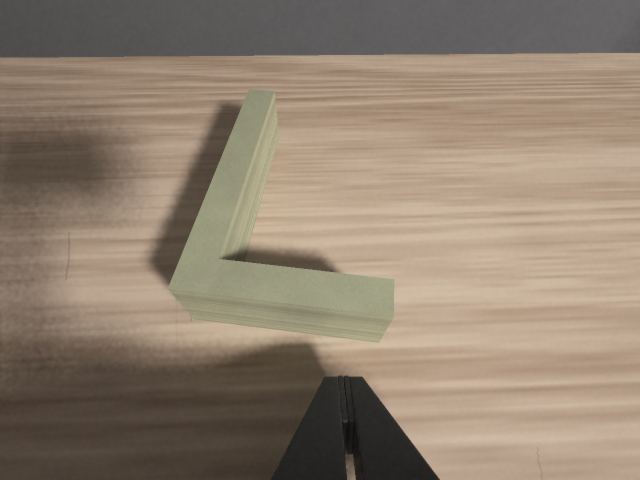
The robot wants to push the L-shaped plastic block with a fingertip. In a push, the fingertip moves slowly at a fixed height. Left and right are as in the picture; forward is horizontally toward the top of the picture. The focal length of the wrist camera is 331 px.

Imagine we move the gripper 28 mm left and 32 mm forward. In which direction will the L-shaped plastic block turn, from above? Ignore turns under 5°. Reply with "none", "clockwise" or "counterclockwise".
none
